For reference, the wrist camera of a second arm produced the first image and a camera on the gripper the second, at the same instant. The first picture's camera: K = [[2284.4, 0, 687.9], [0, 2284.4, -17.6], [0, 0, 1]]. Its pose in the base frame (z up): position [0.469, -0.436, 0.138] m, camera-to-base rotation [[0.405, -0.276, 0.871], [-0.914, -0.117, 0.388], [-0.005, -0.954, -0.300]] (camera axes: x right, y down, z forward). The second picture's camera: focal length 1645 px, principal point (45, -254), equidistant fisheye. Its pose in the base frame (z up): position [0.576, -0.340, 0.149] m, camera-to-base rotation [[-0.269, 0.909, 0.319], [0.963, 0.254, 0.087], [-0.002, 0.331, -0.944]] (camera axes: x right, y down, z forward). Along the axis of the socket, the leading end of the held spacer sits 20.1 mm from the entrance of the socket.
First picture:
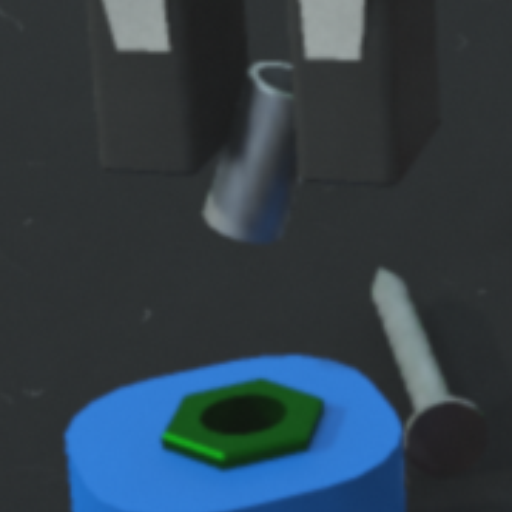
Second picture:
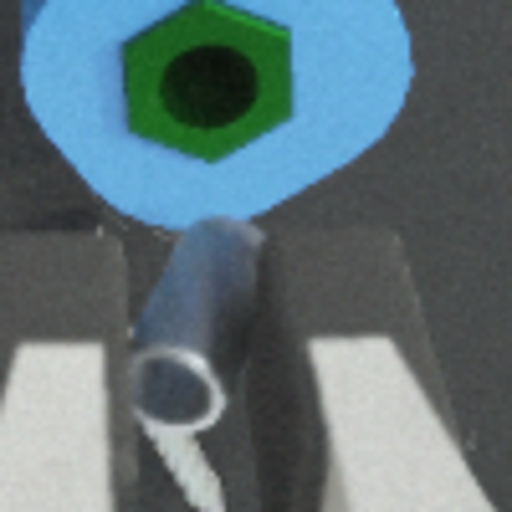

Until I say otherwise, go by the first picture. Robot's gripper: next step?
Tilt the held spacer's back end 19° to the left and 6° away from the viewer, pivoting on its tip. Shift the held spacer 1.4 mm to the left and 3.7 mm toward the viewer. Then guide it straight in.
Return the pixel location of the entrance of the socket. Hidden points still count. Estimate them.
(243, 414)
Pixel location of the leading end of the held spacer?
(244, 221)
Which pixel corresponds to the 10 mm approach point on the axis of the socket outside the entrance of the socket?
(237, 327)
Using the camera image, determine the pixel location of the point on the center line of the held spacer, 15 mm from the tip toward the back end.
(284, 94)
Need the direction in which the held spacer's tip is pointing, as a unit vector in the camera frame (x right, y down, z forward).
[-0.33, 0.89, 0.30]
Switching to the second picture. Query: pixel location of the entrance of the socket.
(209, 87)
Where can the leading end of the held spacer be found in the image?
(228, 258)
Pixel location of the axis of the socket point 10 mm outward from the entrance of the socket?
(219, 148)
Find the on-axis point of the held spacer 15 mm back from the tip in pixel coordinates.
(175, 378)
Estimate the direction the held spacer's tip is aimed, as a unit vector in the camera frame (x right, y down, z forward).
[0.34, -0.34, 0.88]
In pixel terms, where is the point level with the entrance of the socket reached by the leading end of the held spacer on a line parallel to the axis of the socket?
(207, 124)
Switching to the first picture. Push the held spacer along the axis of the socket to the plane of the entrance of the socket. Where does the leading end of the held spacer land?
(256, 396)
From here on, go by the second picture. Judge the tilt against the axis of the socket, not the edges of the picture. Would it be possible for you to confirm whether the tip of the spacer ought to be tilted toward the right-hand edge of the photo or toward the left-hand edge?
It ought to be tilted toward the left-hand edge.
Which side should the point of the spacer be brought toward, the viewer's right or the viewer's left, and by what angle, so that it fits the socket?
The viewer's left, 20°
